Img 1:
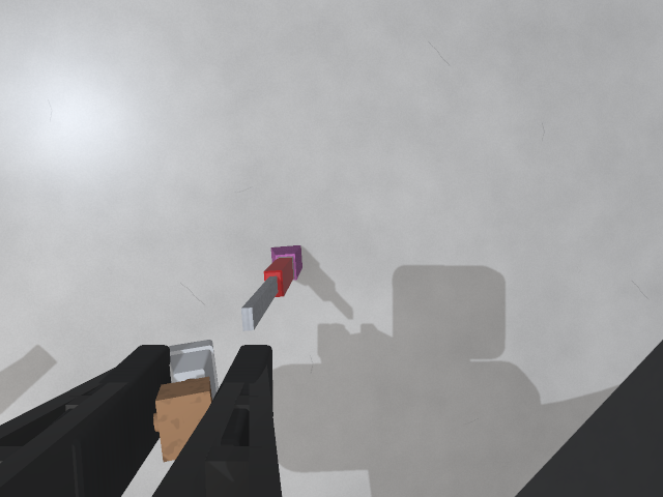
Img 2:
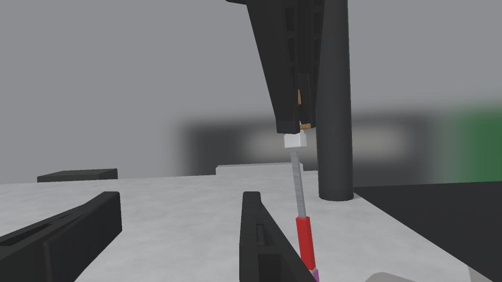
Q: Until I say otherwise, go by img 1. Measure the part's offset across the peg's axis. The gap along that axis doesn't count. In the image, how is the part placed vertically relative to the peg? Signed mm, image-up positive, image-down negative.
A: -10 mm
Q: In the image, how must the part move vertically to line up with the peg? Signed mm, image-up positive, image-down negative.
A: +10 mm
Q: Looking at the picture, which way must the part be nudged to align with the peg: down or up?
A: Up
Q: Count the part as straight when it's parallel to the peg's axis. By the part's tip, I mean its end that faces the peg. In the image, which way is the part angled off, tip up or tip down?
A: Tip down
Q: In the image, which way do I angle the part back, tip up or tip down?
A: Tip up
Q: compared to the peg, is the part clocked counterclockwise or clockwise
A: counterclockwise
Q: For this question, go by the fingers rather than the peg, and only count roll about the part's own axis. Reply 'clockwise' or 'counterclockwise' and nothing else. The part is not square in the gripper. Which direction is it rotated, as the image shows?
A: counterclockwise
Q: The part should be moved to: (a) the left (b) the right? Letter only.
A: b
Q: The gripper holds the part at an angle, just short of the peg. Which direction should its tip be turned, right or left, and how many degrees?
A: Right, 14 degrees
